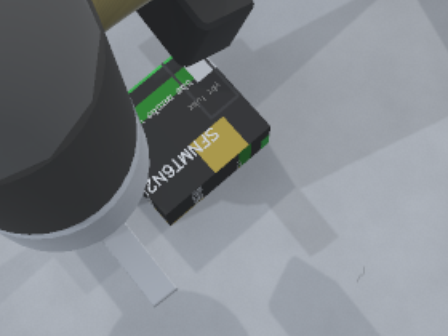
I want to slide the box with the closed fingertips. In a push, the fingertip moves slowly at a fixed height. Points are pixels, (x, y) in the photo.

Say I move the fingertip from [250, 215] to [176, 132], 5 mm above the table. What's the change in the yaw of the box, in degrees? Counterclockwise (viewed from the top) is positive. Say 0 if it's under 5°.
0
